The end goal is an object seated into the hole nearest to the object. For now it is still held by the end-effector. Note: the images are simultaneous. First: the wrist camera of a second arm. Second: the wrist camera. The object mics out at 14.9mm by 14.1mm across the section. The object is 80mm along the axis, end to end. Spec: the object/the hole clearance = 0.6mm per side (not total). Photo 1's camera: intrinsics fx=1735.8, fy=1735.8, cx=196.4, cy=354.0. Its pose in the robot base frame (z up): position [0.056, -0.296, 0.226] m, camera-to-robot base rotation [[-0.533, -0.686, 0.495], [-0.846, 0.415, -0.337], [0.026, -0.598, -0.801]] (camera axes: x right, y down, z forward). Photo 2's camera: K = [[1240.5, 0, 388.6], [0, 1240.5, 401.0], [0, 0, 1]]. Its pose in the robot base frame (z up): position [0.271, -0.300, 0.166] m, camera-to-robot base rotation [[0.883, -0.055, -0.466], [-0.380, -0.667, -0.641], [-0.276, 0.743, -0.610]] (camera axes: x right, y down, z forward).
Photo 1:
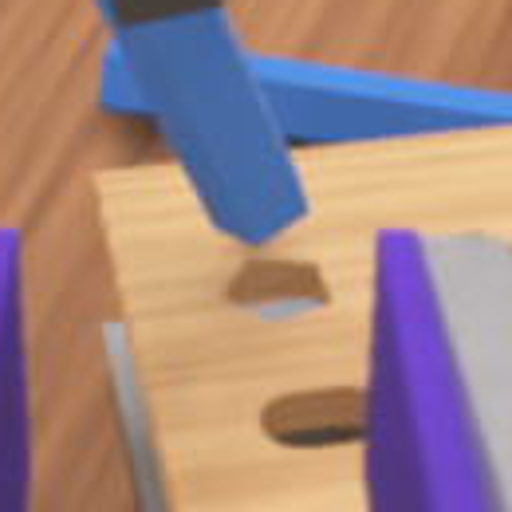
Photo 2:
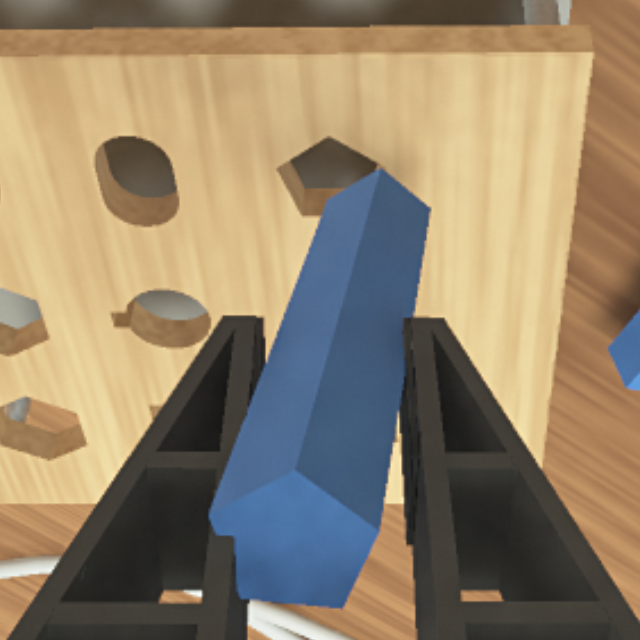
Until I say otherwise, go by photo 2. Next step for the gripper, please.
Tilt the object's tail end 5 degrees to the right and 21 degrees away from the viewer, pivoting on its tip. Roll it 3 degrees anticlockwise, as seen from its tail end. Shift the object 7.0 mm to the left and 1.1 mm away from the viewer. Then guide it straight in.
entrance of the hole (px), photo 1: (277, 288)
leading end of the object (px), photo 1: (264, 209)
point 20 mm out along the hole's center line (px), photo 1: (279, 169)
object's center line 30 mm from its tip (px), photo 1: (186, 50)
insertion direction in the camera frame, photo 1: [0.02, 0.78, 0.62]
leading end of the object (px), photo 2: (378, 220)
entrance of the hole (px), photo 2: (332, 182)
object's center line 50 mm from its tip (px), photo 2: (335, 383)
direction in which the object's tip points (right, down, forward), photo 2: [0.08, -0.48, 0.87]
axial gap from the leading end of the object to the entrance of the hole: 9.0 mm
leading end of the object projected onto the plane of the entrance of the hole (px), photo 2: (379, 178)
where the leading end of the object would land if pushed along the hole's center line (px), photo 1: (263, 260)
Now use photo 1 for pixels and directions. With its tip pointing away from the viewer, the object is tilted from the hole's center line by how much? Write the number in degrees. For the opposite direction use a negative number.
8
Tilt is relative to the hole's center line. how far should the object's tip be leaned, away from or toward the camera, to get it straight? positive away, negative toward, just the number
-8°
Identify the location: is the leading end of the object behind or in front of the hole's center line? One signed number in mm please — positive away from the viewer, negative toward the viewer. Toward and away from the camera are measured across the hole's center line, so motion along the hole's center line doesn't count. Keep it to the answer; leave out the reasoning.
6.8
